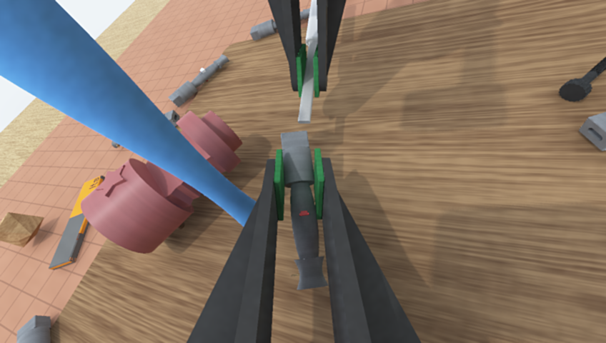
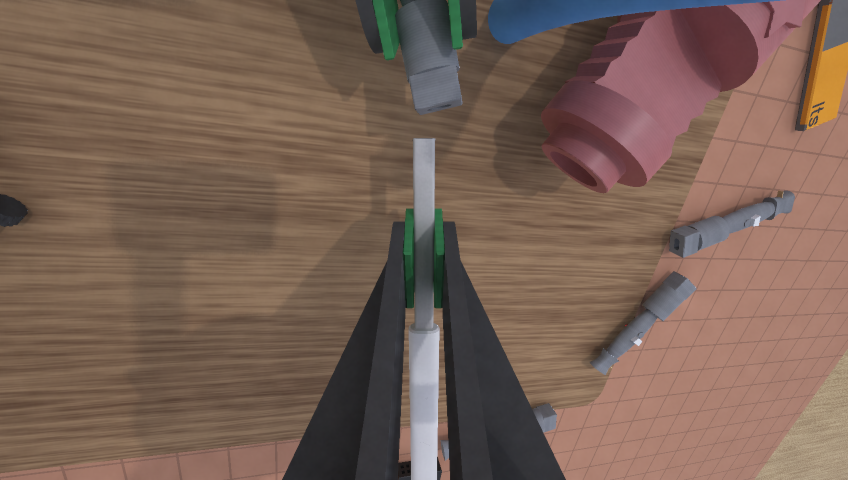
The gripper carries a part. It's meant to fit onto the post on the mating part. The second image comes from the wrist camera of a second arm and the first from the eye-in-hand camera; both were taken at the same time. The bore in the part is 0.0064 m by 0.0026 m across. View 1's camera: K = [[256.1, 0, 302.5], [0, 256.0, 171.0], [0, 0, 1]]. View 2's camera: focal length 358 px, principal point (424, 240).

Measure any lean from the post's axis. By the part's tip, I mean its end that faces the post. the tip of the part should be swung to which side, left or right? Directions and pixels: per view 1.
right

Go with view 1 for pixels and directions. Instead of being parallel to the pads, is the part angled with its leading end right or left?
Left

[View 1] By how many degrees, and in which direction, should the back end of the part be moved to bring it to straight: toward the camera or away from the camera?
9°, toward the camera

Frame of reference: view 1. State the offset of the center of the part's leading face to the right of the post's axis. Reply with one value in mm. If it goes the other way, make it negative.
-4

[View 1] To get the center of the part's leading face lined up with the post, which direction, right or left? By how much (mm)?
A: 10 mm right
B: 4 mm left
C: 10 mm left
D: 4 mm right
D

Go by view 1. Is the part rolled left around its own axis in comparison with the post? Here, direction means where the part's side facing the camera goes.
No

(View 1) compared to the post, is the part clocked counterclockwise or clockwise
clockwise

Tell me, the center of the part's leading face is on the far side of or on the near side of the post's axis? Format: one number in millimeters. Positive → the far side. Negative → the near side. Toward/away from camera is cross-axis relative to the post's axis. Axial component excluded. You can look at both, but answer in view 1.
1
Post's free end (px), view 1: (304, 122)
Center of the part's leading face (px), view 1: (293, 135)
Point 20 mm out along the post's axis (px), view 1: (299, 158)
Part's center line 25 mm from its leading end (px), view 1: (300, 187)
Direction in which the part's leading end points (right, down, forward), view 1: [-0.12, -0.95, 0.30]
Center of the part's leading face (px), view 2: (439, 107)
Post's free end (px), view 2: (423, 138)
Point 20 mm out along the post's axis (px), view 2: (423, 55)
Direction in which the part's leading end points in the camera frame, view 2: [0.20, 0.97, 0.14]
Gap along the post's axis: 8 mm
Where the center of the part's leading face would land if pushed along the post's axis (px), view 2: (439, 138)
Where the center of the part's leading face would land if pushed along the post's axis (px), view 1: (295, 122)
